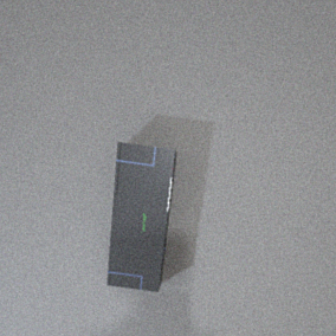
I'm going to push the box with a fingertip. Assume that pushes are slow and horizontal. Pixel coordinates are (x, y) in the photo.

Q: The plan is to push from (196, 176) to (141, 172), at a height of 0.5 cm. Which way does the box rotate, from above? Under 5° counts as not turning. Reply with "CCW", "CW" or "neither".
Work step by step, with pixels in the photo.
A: In the photo, it goes mostly left.
The center of mass is at (141, 219).
The push's line passes above the center of mass.
Pushing left, above the center of mass, turns it counterclockwise.
Answer: CCW
